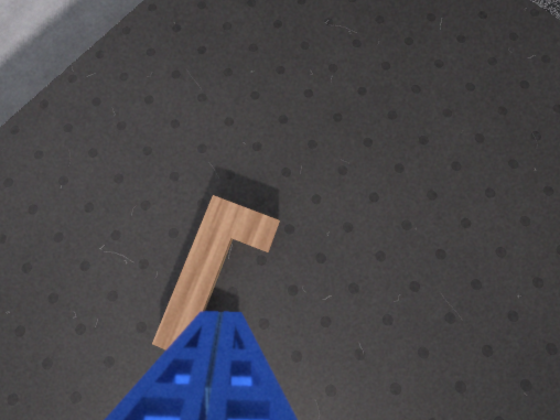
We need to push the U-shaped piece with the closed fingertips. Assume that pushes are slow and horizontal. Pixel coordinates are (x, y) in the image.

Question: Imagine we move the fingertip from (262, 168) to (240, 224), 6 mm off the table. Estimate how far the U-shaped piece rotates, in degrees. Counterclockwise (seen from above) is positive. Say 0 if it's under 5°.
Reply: 0
